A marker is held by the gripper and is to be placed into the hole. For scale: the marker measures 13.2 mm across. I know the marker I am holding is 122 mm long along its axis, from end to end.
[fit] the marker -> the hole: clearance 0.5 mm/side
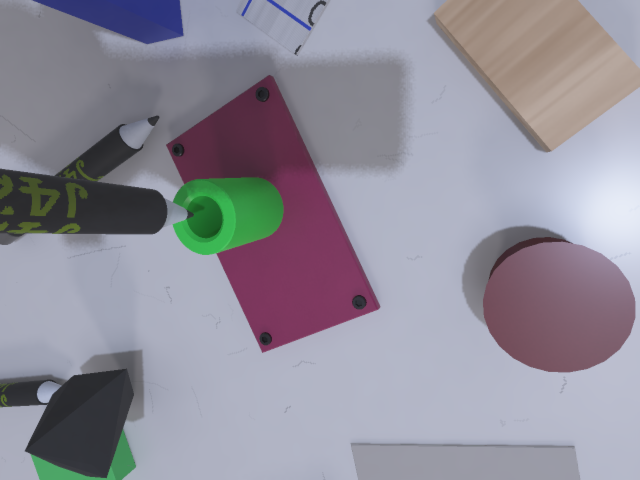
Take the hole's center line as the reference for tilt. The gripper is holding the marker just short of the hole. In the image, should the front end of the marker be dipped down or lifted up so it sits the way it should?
up
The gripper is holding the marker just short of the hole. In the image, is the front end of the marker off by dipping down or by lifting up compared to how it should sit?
down
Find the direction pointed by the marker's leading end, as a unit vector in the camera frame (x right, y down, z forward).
[0.42, 0.00, 0.91]
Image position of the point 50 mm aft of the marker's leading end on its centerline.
[36, 203]
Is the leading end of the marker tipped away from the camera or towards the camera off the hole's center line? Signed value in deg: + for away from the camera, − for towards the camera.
-3.4
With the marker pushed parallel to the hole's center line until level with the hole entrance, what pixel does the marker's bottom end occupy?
[196, 214]
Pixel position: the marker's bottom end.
[192, 214]
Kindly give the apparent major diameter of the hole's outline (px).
43 px
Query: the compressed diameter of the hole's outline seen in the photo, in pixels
36 px
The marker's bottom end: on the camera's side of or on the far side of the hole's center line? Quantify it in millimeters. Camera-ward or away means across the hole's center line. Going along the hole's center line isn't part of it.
far side, 1.7 mm
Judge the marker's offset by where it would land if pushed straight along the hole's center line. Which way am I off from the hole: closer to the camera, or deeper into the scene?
Deeper into the scene.
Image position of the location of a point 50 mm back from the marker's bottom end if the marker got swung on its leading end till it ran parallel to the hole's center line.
[50, 236]
